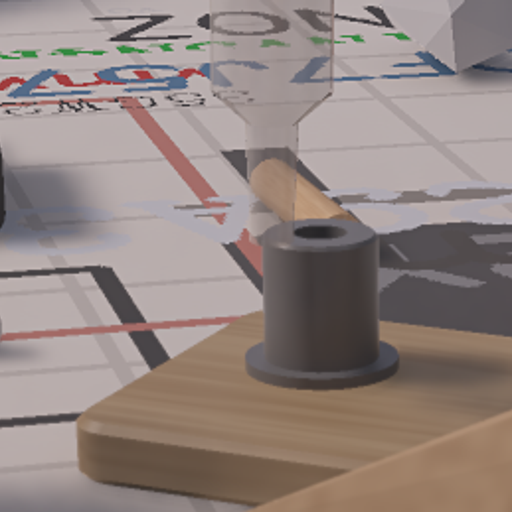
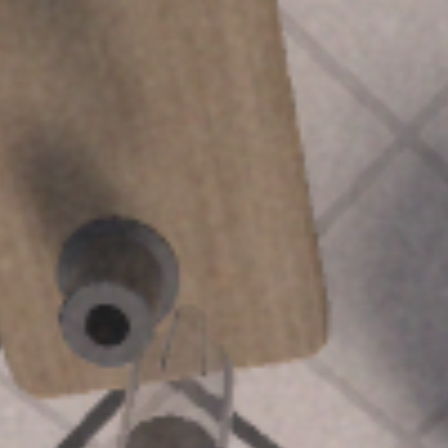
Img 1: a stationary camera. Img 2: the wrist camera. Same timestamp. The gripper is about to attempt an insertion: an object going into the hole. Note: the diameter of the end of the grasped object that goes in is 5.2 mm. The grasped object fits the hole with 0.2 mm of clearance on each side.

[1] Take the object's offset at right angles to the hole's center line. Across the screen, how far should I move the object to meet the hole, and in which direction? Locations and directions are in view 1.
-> 4.8 mm to the right
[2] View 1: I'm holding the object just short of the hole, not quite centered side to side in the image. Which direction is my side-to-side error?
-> Leftward.
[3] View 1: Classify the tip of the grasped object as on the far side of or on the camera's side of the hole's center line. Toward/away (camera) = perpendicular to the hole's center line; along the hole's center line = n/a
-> camera's side
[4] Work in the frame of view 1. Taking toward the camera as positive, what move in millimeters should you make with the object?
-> -9.2 mm
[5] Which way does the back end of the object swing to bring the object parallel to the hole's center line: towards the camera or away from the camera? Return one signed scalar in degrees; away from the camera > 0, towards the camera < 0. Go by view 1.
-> 2
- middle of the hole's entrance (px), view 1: (319, 232)
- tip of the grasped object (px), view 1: (271, 241)
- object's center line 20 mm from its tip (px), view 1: (272, 38)
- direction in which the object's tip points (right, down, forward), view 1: [-0.04, 0.92, 0.38]
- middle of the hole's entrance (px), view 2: (107, 325)
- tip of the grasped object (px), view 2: (190, 321)
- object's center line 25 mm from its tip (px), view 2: (176, 420)
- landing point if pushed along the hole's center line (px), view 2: (191, 315)
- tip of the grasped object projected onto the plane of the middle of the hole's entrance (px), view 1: (272, 257)
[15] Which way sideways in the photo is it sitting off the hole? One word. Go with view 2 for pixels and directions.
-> right
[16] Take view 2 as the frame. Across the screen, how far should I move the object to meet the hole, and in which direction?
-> 9.6 mm to the left
